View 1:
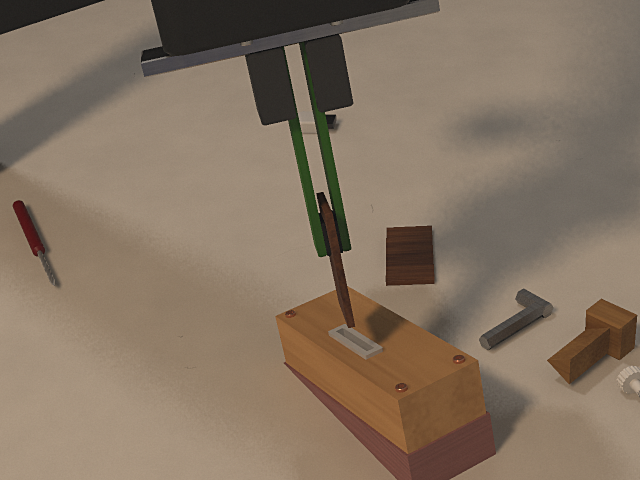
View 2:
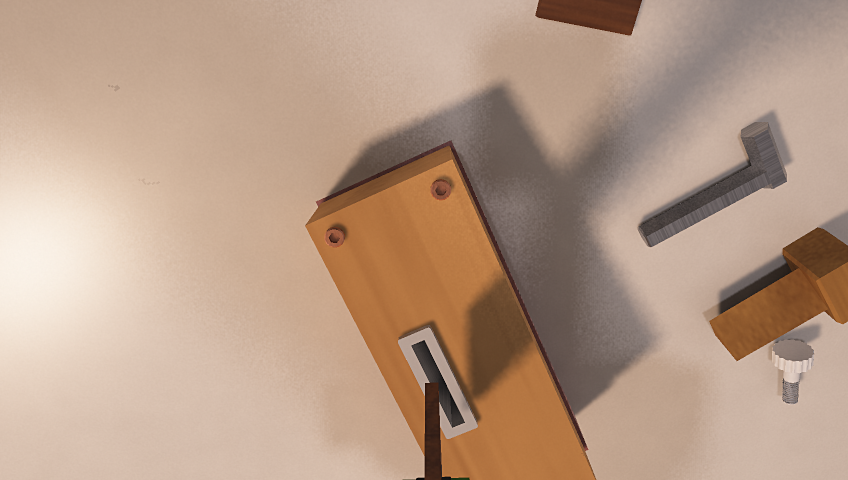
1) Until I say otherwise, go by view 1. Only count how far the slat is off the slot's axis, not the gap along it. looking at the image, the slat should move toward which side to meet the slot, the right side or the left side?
the right side
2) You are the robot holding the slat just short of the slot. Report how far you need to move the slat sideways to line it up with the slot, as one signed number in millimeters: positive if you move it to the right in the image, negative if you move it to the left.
+1.2 mm
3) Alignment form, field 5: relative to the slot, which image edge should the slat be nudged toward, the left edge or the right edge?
Right edge
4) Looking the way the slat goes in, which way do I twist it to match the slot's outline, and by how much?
Counterclockwise, 22°
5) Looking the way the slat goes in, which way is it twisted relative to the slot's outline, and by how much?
Clockwise, 22°
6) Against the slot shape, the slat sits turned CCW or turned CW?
CW
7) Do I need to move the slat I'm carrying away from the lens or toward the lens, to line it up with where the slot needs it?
I need to move it away from the lens.
